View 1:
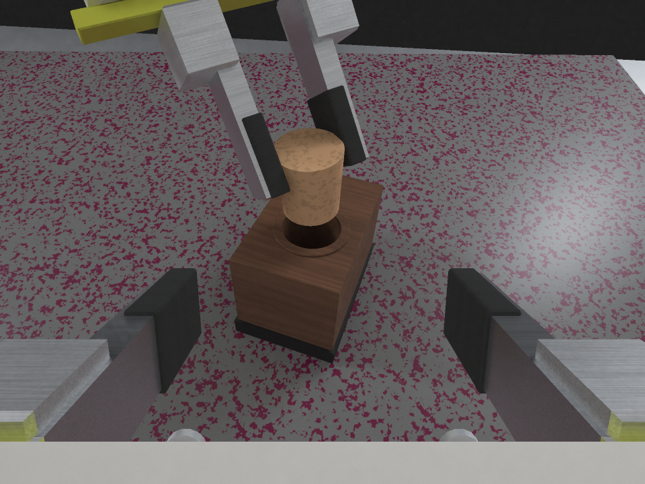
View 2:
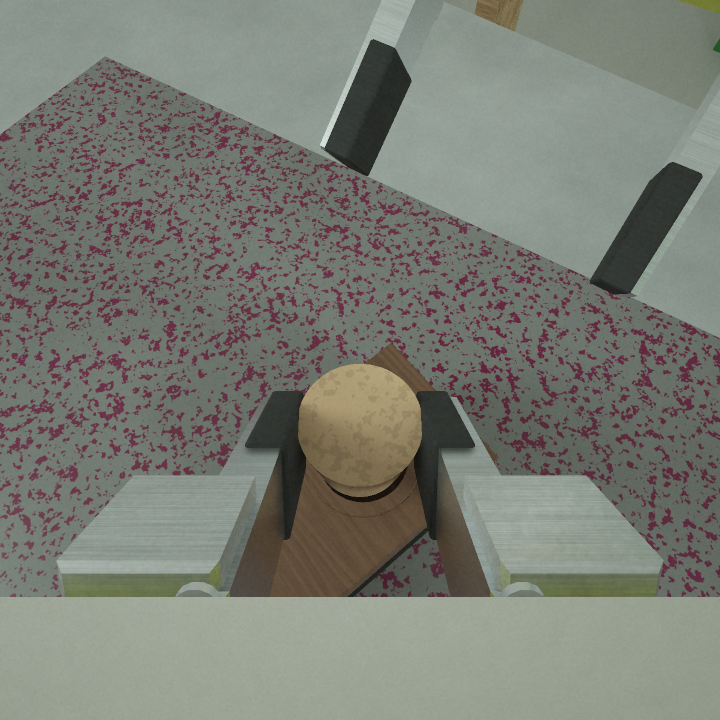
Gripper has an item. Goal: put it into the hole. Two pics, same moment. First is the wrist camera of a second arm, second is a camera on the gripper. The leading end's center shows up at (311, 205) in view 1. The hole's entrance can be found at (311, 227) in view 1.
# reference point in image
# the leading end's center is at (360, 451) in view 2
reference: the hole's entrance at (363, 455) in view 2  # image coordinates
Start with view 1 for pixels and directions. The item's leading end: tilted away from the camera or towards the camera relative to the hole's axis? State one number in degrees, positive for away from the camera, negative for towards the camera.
2

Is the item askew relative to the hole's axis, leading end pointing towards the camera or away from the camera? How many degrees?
Away, 2 degrees

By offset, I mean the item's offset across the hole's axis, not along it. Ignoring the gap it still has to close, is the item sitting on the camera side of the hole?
No

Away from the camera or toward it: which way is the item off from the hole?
away

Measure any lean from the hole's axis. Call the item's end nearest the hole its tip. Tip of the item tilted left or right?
Right
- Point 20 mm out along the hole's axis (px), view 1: (313, 194)
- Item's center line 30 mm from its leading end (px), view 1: (308, 151)
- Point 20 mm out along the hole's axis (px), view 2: (357, 440)
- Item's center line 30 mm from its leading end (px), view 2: (360, 424)
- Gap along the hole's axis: 12 mm
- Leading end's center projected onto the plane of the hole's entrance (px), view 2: (363, 459)
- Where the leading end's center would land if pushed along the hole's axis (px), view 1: (310, 225)

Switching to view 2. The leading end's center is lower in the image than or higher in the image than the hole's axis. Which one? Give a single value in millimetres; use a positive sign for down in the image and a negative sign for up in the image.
1

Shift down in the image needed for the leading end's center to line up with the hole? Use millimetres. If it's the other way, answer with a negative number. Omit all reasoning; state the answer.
-1

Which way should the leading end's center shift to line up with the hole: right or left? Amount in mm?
0 mm
